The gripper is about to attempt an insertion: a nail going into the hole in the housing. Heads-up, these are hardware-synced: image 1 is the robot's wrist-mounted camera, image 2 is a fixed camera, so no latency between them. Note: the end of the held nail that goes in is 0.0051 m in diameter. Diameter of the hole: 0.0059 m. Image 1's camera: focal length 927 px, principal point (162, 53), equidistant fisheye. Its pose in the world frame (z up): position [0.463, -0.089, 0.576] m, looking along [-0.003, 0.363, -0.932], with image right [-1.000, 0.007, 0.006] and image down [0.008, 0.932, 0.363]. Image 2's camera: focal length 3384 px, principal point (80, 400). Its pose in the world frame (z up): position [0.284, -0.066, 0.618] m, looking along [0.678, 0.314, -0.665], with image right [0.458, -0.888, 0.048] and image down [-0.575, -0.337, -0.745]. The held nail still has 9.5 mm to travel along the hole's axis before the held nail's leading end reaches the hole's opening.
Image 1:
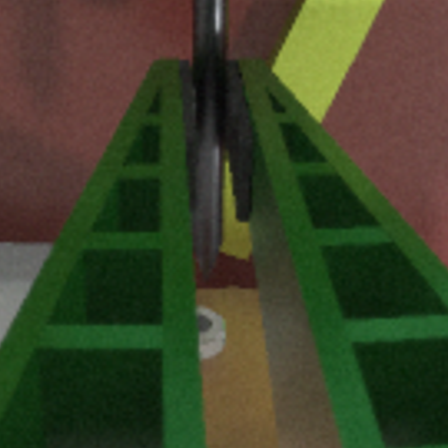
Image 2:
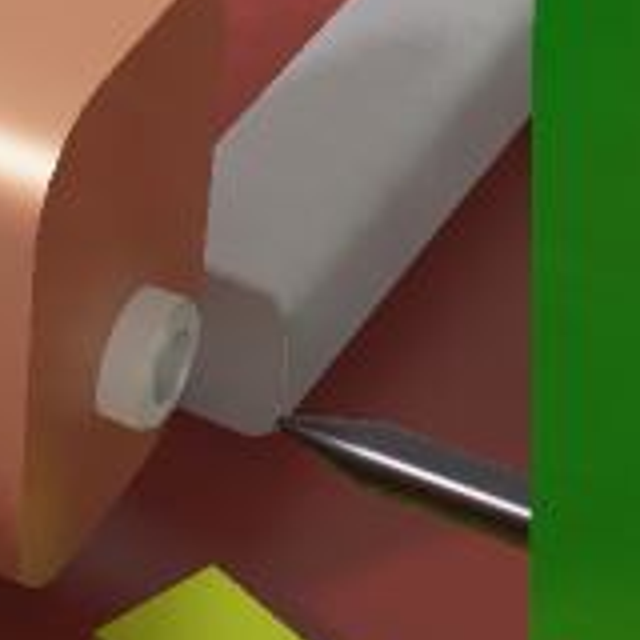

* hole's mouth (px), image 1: (194, 323)
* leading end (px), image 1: (206, 279)
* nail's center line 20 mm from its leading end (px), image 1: (208, 170)
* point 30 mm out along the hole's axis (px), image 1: (196, 166)
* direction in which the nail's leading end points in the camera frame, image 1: [0.01, 0.93, 0.36]
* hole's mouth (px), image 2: (171, 367)
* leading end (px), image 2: (277, 419)
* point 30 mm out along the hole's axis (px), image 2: (548, 508)
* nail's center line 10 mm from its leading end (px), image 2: (404, 466)
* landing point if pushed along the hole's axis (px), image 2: (160, 375)
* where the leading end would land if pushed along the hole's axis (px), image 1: (205, 325)
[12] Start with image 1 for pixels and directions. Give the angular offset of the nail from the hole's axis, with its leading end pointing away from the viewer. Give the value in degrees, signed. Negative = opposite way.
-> 0
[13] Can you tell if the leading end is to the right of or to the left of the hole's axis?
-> right
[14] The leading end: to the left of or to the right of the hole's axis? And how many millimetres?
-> 2 mm right
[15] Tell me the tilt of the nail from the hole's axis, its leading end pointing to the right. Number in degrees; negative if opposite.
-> 0
